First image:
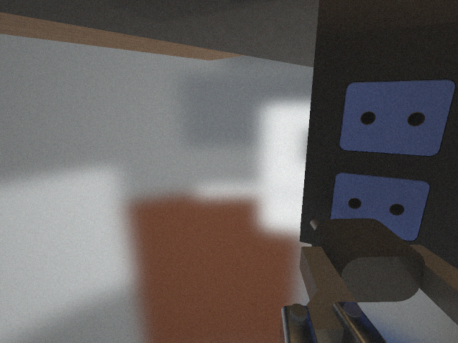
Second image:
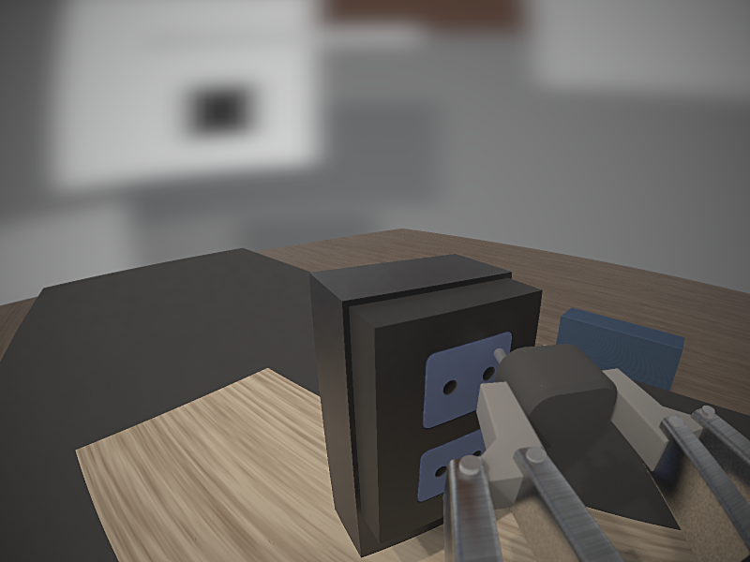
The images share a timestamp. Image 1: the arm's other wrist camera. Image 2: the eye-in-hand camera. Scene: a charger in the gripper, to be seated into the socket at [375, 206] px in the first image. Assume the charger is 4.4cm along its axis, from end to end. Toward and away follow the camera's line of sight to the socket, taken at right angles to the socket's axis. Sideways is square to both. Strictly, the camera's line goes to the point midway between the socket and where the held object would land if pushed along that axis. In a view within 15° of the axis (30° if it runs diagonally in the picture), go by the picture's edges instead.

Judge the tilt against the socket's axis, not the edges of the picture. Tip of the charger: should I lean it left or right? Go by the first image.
Right.
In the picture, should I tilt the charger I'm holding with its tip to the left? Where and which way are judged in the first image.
No
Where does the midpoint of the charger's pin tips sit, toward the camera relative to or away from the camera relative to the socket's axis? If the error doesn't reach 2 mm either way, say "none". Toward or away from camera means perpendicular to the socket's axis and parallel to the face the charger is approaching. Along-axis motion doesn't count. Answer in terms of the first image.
away
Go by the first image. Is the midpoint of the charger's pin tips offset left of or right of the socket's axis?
left
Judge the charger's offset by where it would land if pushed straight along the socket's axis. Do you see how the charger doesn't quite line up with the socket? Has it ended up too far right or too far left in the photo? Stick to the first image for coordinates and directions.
It's ended up too far left.
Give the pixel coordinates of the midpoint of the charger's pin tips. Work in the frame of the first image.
[331, 221]
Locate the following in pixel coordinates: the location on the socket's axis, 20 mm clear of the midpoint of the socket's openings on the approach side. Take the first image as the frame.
[380, 224]
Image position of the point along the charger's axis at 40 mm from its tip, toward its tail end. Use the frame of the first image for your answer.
[374, 272]
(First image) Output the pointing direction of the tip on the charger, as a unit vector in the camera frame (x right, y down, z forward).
[-0.01, -0.29, 0.96]
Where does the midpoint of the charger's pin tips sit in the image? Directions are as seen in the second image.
[521, 351]
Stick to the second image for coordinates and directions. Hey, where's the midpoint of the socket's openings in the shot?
[470, 380]
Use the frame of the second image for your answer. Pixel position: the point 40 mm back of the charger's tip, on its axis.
[566, 411]
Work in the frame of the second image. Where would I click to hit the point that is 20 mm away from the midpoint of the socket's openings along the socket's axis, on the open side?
[505, 405]
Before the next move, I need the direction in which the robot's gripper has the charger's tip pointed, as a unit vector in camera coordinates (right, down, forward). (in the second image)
[-0.01, -0.29, 0.96]
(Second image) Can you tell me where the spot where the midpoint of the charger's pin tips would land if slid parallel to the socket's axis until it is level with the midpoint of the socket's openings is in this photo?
[510, 345]
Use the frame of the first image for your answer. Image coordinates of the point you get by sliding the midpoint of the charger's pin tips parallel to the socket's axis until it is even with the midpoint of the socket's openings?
[331, 216]
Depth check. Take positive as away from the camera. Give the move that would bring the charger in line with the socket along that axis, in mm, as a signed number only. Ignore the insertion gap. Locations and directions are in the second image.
-9.5
